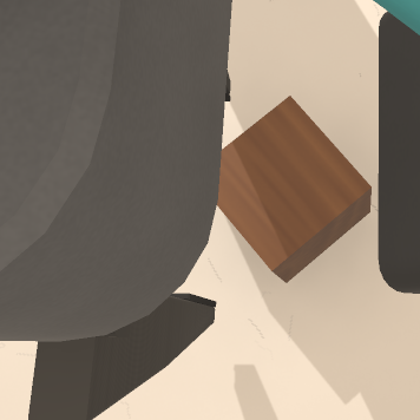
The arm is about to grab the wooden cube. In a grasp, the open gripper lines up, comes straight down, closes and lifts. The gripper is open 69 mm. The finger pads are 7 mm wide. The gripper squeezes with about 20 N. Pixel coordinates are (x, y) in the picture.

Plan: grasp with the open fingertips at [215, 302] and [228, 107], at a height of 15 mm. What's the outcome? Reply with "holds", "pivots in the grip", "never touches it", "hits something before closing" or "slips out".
slips out
